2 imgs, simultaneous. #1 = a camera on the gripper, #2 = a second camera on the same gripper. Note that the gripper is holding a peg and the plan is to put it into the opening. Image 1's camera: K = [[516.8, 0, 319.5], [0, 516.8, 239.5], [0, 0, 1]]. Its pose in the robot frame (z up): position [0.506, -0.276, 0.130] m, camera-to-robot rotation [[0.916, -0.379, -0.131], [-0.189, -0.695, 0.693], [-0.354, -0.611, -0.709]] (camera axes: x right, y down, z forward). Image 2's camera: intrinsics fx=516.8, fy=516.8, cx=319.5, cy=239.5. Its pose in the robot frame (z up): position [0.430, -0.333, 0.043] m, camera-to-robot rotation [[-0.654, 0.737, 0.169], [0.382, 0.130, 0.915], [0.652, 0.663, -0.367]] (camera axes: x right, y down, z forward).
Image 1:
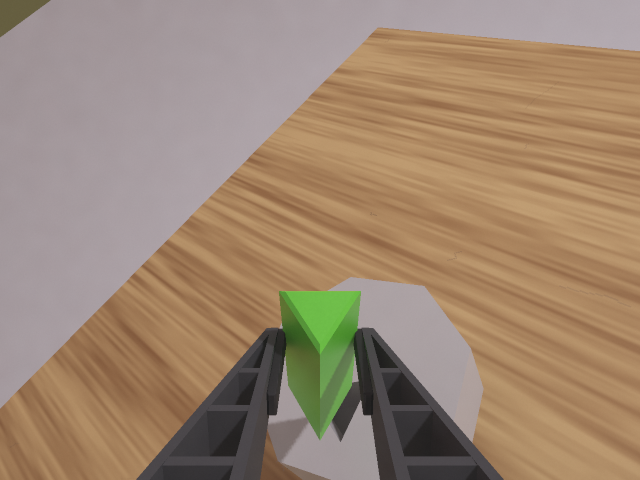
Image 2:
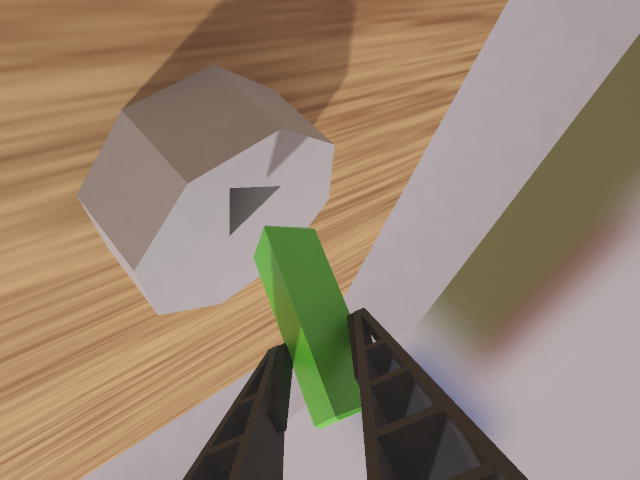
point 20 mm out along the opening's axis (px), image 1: (320, 380)
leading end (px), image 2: (276, 235)
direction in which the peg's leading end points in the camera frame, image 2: [-0.36, -0.87, 0.33]
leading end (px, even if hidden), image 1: (320, 404)
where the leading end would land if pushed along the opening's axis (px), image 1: (339, 425)

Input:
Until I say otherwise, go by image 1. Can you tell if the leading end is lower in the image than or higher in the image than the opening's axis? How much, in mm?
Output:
lower, 8.3 mm

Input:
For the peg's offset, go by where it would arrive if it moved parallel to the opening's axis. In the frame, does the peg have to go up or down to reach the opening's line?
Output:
It has to go up in the frame.
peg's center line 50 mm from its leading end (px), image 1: (320, 320)

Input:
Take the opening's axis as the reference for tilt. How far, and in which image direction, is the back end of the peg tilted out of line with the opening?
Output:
20.7° to the right
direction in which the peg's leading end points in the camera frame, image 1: [0.00, 0.67, 0.74]

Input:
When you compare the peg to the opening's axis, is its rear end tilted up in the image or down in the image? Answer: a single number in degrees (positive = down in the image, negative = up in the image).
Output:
-1.2
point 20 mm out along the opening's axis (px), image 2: (285, 244)
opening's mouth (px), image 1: (339, 402)
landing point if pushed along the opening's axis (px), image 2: (238, 194)
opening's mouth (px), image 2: (247, 204)
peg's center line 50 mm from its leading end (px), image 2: (338, 397)

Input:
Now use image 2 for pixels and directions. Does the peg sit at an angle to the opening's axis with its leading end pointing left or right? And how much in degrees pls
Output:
right, 20.7°
